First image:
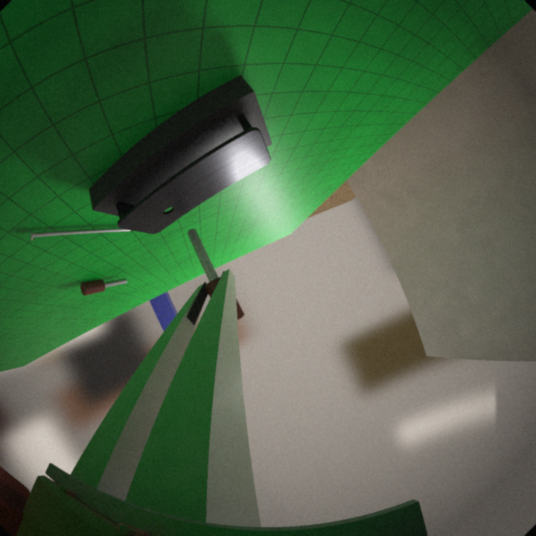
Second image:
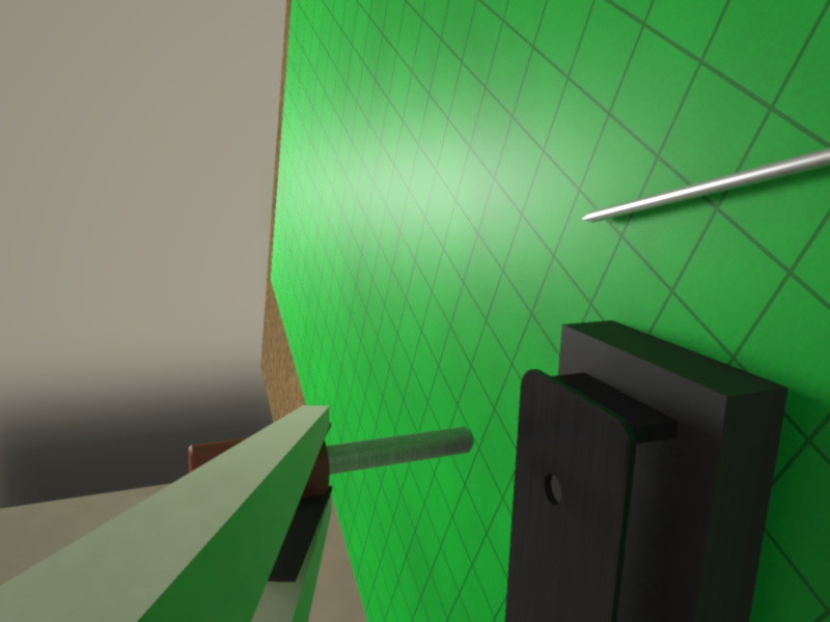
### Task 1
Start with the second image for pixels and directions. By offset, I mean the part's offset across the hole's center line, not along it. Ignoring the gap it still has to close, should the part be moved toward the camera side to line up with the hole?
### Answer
Yes

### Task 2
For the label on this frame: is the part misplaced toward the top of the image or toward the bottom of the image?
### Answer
Top

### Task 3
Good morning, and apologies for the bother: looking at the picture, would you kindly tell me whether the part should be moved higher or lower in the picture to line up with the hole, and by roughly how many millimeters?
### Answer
Lower, by 12.4 mm

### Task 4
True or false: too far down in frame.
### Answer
False
